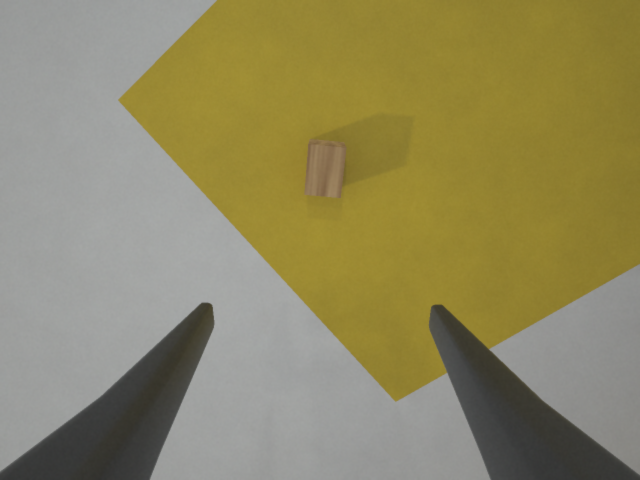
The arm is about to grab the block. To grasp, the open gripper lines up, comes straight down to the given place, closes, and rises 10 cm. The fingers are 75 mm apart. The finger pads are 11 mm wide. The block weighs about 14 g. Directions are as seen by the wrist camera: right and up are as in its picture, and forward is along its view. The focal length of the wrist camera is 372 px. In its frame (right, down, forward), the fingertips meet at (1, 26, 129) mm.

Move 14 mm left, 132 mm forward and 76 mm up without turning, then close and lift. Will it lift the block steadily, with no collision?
Yes.
